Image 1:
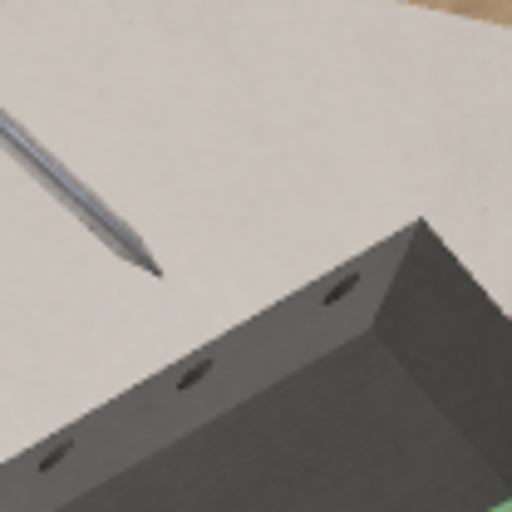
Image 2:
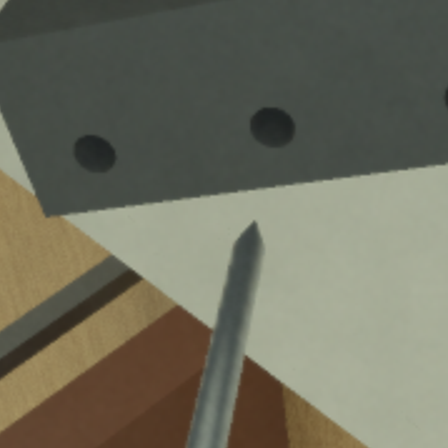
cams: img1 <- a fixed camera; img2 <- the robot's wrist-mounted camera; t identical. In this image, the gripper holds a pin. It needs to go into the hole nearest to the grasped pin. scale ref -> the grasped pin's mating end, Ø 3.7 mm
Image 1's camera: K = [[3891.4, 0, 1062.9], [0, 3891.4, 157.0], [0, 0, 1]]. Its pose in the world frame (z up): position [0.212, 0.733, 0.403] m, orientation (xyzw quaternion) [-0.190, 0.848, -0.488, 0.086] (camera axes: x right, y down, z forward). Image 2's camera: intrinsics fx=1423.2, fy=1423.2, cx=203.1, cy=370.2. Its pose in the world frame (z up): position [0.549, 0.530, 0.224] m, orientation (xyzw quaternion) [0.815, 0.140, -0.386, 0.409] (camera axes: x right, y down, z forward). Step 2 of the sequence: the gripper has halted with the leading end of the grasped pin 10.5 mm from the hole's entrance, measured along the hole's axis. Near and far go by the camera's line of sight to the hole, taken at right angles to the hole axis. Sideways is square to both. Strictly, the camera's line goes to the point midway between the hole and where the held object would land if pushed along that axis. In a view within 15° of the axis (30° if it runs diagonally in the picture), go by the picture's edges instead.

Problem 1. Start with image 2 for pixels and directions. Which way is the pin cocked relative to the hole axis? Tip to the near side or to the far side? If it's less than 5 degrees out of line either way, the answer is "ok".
ok
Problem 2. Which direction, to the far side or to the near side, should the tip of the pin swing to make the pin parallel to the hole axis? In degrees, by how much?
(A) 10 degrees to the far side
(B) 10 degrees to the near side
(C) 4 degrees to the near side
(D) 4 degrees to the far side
C
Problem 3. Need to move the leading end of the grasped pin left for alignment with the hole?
Yes
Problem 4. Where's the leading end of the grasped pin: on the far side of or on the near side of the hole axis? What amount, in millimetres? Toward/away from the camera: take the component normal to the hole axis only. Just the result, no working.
Far side, 5.9 mm
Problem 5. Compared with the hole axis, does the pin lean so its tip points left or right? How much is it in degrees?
Left, 4 degrees
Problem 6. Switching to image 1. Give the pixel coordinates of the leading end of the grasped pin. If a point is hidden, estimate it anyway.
(163, 277)
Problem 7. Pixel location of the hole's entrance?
(195, 374)
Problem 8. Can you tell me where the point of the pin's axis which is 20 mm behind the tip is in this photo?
(39, 162)
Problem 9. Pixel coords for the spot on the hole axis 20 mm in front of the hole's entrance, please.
(84, 251)
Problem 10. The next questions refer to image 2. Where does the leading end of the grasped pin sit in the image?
(254, 222)
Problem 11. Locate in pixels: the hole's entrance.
(272, 127)
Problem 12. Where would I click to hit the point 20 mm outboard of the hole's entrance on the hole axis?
(235, 224)
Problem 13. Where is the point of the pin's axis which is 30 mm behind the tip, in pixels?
(218, 387)
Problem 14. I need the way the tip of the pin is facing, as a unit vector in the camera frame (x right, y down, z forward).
[0.14, -0.62, 0.77]
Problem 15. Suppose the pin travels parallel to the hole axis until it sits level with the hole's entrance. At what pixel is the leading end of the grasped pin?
(272, 173)
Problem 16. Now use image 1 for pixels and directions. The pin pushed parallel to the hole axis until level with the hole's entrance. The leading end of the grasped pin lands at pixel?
(220, 340)
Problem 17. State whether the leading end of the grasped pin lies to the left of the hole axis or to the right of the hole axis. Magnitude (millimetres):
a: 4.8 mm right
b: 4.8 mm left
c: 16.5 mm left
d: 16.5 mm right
a
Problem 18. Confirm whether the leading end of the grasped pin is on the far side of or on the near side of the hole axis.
Far side
